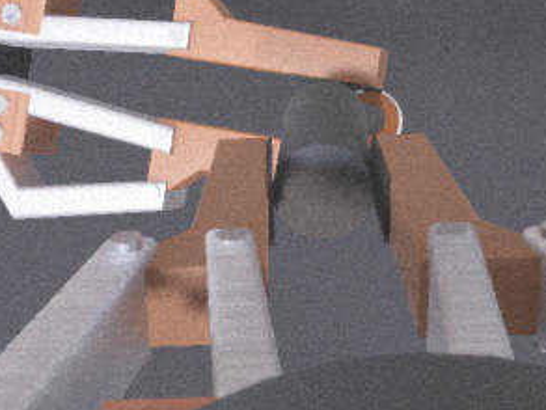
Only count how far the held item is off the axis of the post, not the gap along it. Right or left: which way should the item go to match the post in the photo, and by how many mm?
Right, 10 mm

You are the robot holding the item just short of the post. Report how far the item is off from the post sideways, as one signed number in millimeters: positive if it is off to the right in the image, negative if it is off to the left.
-10 mm

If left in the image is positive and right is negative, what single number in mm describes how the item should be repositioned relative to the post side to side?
-10 mm

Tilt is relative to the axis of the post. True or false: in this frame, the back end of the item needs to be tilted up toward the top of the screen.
True

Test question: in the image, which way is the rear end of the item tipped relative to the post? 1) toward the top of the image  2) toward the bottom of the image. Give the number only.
2

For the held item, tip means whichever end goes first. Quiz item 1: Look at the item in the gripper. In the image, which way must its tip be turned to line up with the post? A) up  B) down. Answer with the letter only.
B

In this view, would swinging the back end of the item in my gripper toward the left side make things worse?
No
